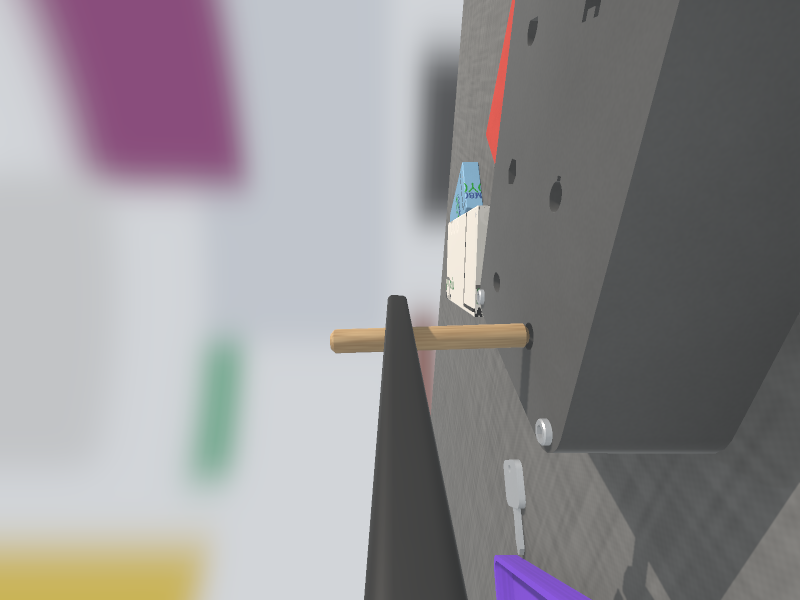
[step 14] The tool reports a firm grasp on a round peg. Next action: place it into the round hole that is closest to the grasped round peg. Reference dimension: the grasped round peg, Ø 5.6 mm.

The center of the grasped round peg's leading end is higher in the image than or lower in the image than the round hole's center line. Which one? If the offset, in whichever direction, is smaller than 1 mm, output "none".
none
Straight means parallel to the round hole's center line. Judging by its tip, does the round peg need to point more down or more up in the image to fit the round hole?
down
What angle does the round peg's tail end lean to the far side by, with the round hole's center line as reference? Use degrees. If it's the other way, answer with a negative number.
1
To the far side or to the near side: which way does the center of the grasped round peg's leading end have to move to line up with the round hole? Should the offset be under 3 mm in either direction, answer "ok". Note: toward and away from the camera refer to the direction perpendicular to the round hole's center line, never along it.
ok
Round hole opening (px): (528, 336)
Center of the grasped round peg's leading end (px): (526, 335)
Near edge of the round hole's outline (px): (533, 336)
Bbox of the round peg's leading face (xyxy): [524, 327, 529, 342]
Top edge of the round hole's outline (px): (528, 322)
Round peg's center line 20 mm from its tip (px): (441, 337)
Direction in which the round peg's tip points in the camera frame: [1.00, -0.03, 0.01]
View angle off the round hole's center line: 71°
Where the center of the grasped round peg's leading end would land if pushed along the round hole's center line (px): (527, 335)
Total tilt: 2°
